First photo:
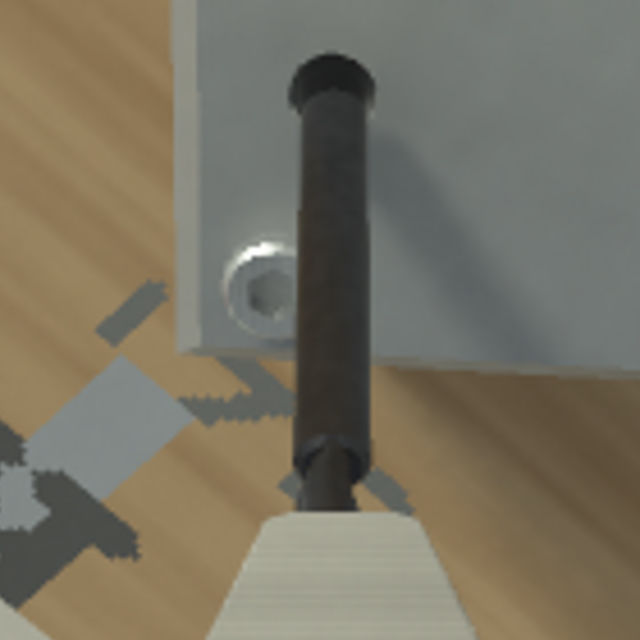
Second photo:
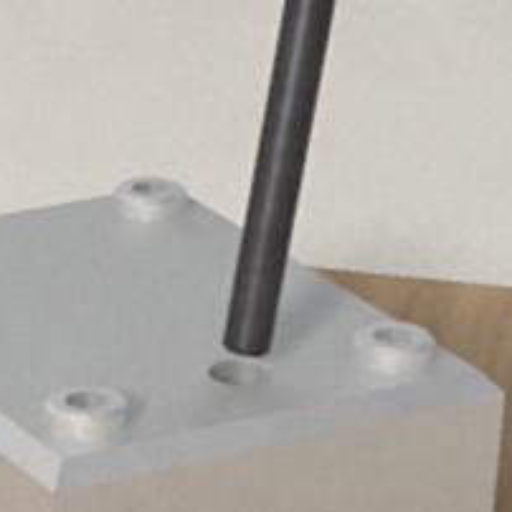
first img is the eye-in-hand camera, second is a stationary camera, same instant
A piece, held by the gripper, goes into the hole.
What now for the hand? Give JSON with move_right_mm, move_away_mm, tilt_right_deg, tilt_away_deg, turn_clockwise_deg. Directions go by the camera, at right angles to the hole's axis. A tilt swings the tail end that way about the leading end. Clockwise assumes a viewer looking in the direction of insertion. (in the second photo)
{"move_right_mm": -0.2, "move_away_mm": -0.3, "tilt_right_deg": -7, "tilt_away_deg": -11, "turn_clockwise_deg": 0}
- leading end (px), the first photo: [334, 113]
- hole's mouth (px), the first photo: [333, 95]
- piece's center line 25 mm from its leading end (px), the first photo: [332, 473]
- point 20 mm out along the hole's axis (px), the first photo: [291, 286]
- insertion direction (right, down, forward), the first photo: [0.09, -0.46, 0.88]
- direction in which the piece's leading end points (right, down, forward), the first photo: [0.01, -0.64, 0.77]
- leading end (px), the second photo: [245, 351]
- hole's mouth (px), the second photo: [240, 372]
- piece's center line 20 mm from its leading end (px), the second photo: [301, 45]
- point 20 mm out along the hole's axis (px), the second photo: [256, 76]
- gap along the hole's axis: 1 mm
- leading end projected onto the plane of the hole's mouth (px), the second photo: [244, 370]
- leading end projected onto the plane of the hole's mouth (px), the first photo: [336, 102]
